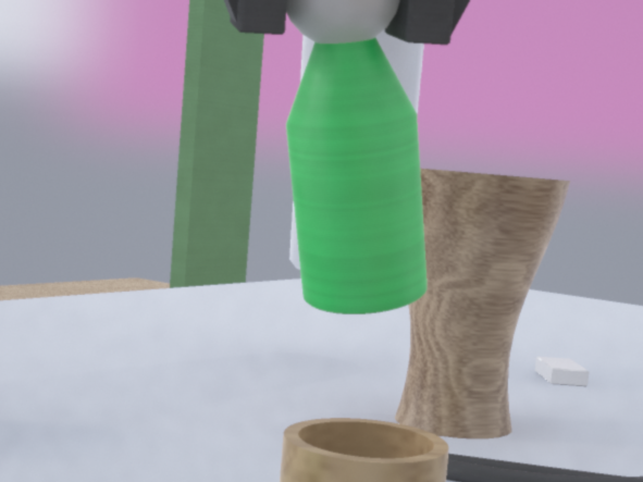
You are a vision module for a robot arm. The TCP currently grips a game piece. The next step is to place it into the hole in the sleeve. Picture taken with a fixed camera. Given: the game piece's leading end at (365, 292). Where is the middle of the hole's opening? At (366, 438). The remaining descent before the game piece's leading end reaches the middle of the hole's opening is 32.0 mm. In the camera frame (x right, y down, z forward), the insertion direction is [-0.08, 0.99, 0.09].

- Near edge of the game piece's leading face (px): (365, 314)
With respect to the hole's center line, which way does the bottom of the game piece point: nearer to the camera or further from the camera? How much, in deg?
13° further
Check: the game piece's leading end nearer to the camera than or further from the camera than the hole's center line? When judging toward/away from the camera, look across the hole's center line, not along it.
Nearer
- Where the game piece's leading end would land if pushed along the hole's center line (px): (352, 441)
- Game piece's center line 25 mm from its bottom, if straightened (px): (375, 173)
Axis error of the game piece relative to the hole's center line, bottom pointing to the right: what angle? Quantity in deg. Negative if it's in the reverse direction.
+9
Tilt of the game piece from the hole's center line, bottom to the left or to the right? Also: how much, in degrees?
9° right
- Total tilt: 16°
